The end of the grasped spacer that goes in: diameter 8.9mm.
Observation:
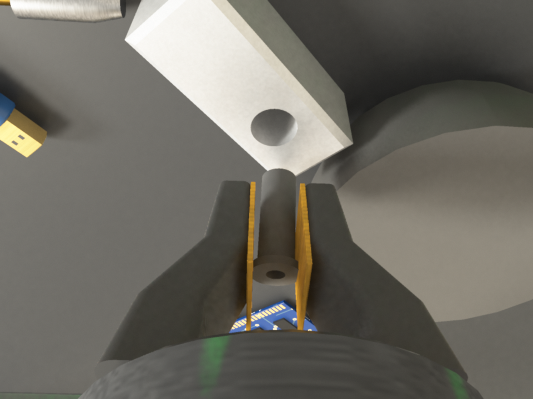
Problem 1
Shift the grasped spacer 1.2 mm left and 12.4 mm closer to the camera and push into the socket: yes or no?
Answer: No. Tilt the grasped spacer's tail end 2° right and 10° closer to the camera, pivoting on its leading end. Then make that move, and guide it straight in.
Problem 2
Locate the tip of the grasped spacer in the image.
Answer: (279, 178)
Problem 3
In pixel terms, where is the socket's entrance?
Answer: (274, 128)
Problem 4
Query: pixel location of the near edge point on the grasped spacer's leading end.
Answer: (278, 168)
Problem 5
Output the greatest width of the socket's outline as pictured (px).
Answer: 47
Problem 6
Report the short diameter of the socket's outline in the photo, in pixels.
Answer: 37
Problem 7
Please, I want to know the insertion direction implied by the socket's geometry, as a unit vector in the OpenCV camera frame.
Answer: [0.01, -0.71, 0.70]
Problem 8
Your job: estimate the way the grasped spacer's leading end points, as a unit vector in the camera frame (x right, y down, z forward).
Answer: [0.04, -0.82, 0.56]
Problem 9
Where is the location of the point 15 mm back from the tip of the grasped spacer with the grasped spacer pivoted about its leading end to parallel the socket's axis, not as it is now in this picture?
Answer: (279, 221)
